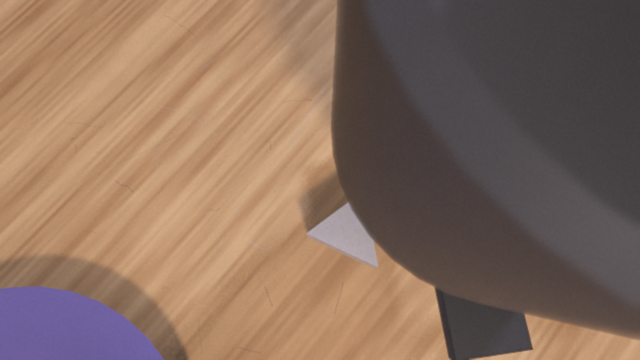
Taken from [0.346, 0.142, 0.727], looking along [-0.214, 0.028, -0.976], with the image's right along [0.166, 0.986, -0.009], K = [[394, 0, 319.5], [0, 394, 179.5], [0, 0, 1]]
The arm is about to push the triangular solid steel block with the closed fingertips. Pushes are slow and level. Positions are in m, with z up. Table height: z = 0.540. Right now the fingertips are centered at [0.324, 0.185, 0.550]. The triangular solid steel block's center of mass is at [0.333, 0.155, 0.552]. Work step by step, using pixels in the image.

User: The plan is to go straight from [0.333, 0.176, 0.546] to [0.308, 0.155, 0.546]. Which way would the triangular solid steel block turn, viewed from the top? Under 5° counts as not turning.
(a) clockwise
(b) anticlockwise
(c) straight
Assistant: Center of mass: [348, 232]
Path: [393, 226] to [338, 180]
Looking along the push, its line passes 0.016 m right of the center of mass.
Pushing on the right turns it counterclockwise.
Answer: b
